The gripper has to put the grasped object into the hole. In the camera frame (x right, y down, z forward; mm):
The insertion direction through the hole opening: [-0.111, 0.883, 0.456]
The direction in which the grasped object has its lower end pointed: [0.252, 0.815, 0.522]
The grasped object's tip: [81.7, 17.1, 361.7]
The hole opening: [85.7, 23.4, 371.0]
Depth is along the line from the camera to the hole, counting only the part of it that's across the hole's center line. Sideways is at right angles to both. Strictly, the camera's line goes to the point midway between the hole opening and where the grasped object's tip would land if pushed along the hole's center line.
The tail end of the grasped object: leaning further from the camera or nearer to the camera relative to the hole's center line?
Nearer

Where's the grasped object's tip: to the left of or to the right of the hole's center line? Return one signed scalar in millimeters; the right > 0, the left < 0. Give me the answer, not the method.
-3

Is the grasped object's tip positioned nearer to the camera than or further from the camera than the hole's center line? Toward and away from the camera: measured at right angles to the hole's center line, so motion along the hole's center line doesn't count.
Nearer

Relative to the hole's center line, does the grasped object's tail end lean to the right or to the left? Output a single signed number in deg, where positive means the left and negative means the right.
18
